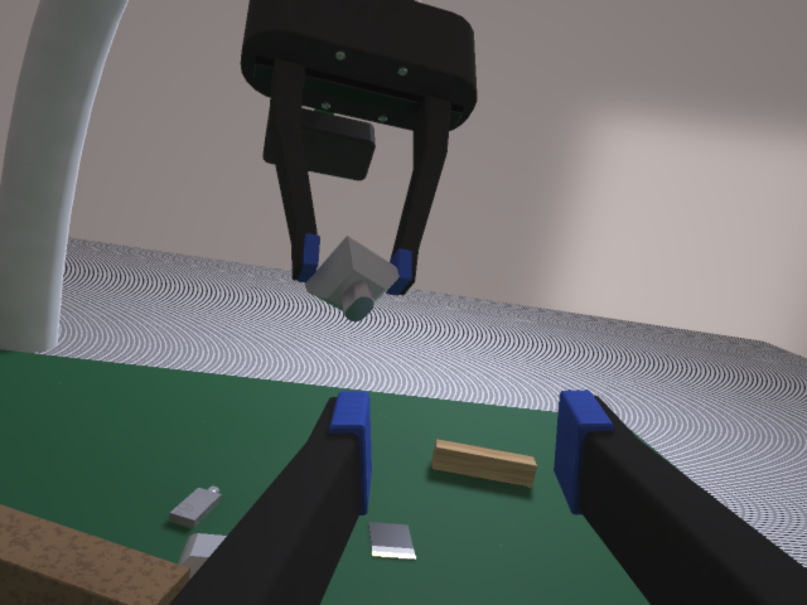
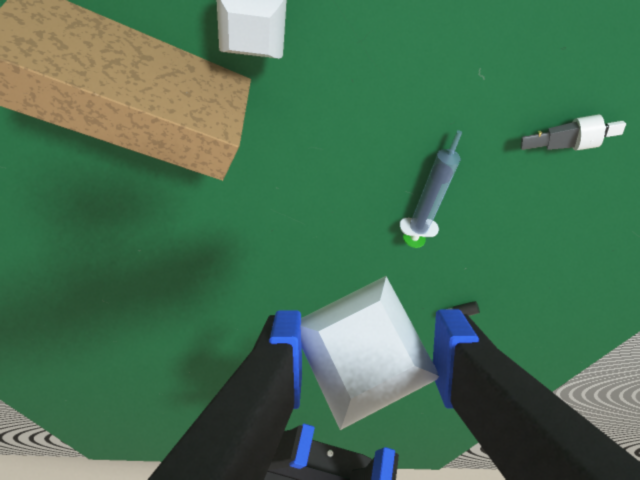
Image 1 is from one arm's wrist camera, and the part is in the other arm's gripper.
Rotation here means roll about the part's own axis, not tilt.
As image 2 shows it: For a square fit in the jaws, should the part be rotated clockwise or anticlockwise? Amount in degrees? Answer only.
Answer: clockwise, 25.8 degrees
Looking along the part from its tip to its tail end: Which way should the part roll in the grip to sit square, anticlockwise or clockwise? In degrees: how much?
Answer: anticlockwise, 25.8 degrees
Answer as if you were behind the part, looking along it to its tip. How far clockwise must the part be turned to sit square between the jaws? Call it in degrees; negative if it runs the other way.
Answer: 25.8
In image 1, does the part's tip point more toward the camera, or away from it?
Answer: toward
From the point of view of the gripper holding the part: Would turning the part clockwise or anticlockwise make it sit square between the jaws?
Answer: clockwise
